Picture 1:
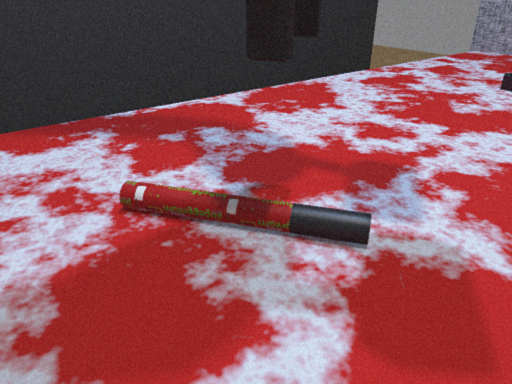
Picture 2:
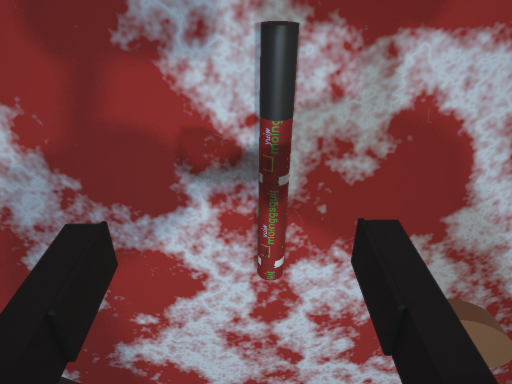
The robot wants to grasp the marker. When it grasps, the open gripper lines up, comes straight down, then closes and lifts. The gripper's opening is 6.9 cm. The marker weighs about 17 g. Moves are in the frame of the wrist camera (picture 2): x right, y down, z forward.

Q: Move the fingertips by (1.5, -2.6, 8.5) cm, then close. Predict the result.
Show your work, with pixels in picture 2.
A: Open fingertips: (206, 169) and (339, 168)
Their height above the table: 0.7 cm
Way in: clear.
The fingers overlap it by 0.9 cm from their tips.
Width at the pads: 1.5 cm
Once gripped, the pads press on it head-on.
Weight: about 17 g
Center of mass: (274, 170), 0.0 cm horizontally from the middle of where it's gripped
The pads can hold that.
Answer: It's held firmly, and lifts cleanly.
